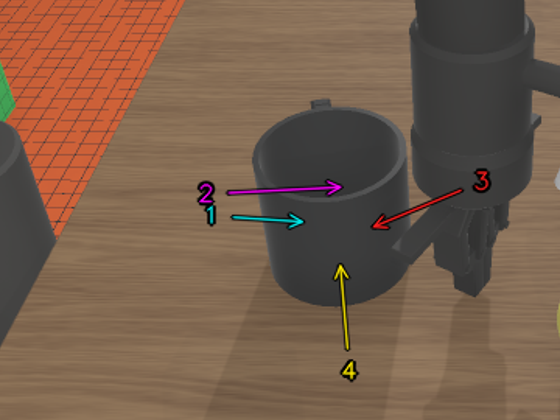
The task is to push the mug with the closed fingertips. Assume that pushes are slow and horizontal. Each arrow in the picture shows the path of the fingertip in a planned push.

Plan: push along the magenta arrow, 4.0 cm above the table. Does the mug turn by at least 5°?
Yes
